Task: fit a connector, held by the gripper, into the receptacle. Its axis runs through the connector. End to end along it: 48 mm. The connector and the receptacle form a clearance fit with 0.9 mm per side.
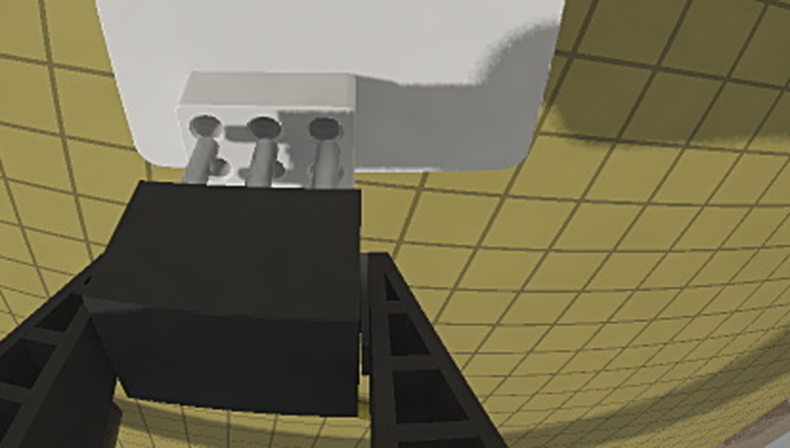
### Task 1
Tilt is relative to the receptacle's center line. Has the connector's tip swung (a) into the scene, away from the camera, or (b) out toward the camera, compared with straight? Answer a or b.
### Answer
a

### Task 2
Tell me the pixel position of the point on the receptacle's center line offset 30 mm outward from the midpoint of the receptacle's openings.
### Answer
[250, 271]

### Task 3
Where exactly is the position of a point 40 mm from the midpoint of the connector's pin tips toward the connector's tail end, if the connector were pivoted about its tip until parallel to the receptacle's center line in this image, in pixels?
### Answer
[245, 352]

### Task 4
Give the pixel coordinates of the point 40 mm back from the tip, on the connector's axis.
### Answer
[235, 327]

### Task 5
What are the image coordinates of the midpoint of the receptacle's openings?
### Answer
[267, 151]

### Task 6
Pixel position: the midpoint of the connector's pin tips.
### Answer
[269, 173]

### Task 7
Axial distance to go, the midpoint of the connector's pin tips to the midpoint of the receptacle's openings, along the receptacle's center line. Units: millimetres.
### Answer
6.1 mm

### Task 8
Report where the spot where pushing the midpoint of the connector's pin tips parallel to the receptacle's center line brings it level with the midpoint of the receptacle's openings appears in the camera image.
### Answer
[272, 151]

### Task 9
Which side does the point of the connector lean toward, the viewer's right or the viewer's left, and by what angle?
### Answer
The viewer's right, 3°

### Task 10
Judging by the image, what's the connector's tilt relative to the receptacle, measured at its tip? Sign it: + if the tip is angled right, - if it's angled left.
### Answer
3°

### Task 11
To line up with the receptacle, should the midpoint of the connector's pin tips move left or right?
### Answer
Left

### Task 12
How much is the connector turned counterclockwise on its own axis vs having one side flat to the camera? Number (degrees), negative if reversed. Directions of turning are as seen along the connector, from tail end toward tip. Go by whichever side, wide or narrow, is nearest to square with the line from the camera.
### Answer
+14
